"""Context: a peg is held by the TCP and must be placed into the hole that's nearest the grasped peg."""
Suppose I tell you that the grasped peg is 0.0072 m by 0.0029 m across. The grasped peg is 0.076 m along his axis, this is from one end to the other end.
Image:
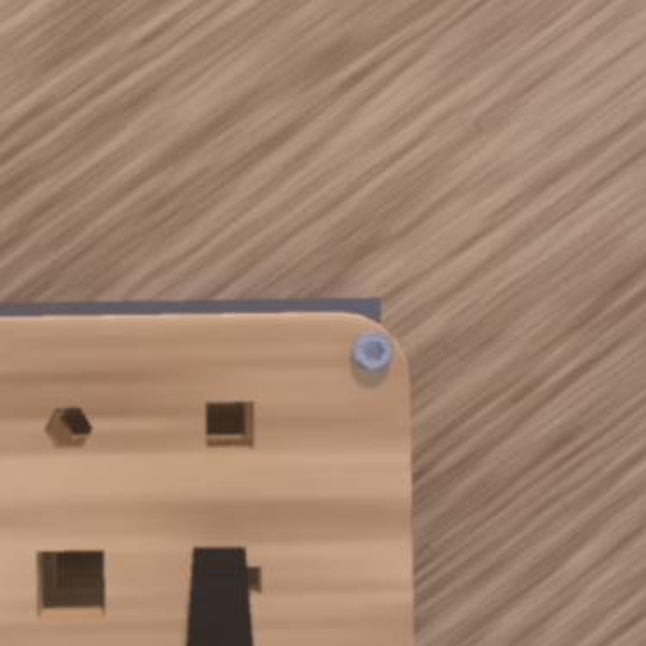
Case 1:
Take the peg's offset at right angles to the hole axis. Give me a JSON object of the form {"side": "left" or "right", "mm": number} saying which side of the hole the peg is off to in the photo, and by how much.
{"side": "left", "mm": 2.0}
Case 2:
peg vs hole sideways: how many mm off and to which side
2.0 mm, left
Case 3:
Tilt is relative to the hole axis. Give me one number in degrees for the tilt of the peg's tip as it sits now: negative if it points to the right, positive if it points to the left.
-2.1°
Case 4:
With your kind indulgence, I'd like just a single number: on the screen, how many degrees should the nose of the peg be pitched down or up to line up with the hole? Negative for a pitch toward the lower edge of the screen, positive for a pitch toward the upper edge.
-8.5°
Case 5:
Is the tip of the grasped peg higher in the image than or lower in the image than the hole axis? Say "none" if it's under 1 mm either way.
higher
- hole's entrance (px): (232, 581)
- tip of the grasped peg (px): (219, 556)
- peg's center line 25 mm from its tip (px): (219, 635)
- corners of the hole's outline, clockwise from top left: (202, 567), (261, 566), (261, 594), (203, 595)
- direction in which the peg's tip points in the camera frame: [0.01, -0.15, 0.99]
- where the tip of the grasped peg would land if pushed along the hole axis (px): (218, 551)
